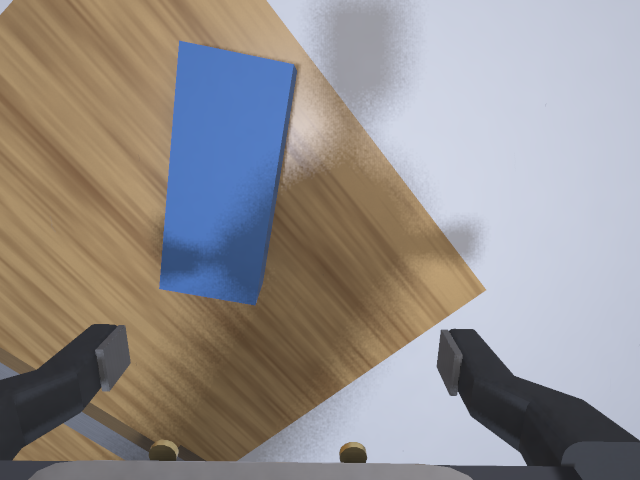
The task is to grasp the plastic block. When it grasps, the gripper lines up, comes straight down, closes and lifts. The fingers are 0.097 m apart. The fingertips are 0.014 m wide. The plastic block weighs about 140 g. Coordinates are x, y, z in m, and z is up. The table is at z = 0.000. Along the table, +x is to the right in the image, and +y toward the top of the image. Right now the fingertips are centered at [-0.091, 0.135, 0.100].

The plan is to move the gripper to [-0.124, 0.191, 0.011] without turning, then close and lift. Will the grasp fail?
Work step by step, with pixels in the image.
Open fingertips: [125, 141] and [327, 144]
Their height above the table: 0.011 m
Way in: clear.
The fingers overlap it by 0.018 m from their tips.
Width at the pads: 0.049 m
Once gripped, the pads press on it about 5° from head-on.
Weight: about 140 g
Center of mass: [227, 180], 0.018 m horizontally from the middle of where it's gripped
The pads can hold that.
Answer: No.

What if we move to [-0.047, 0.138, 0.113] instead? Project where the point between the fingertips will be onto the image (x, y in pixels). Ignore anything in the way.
[437, 362]

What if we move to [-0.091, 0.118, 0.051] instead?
[294, 319]
